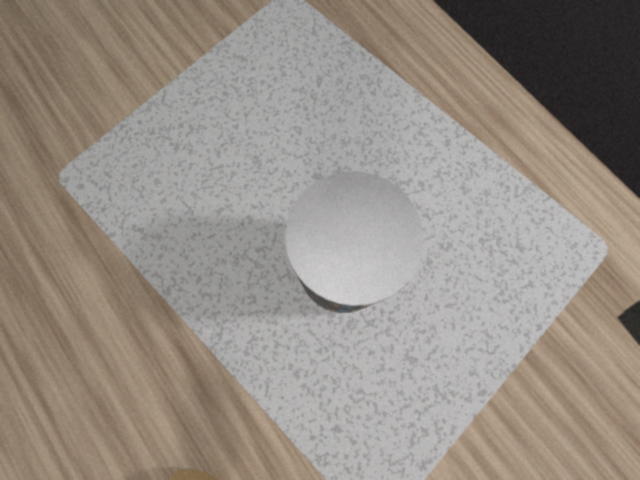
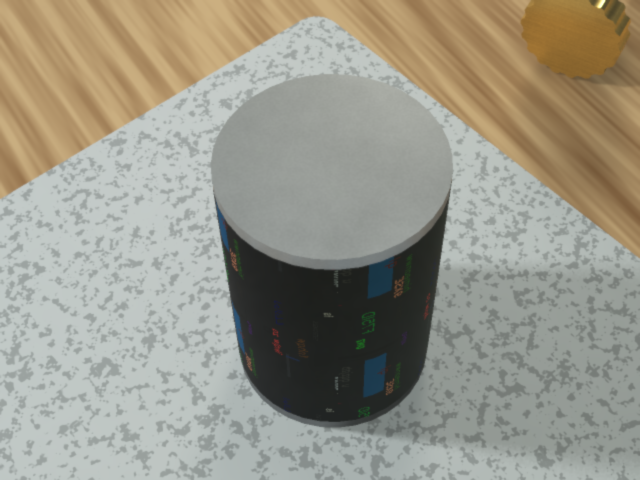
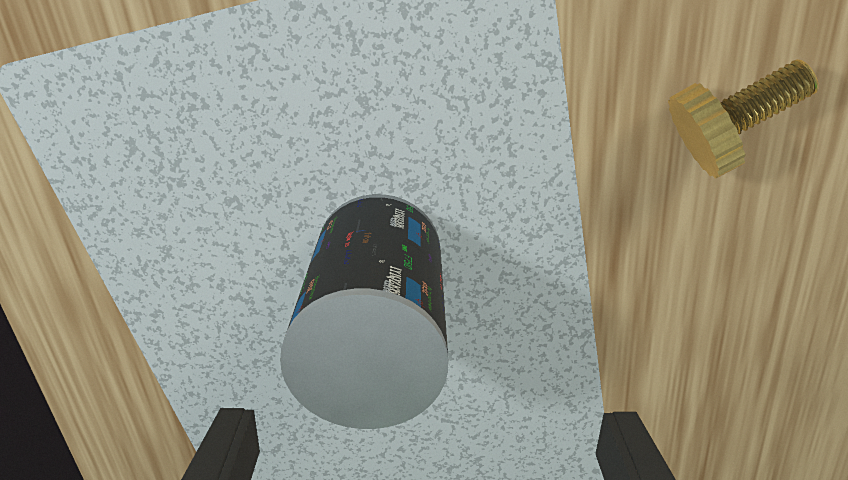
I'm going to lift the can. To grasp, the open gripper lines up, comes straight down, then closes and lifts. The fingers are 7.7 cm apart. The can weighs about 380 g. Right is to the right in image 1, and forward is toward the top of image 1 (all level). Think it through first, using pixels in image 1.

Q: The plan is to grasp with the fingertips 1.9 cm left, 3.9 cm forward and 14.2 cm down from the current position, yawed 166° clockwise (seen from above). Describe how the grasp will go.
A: Open fingertips: (297, 349) and (385, 256)
Their height above the table: 7.6 cm
Way in: a finger hits the can at (404, 251).
Answer: A finger hits the can on the way in.
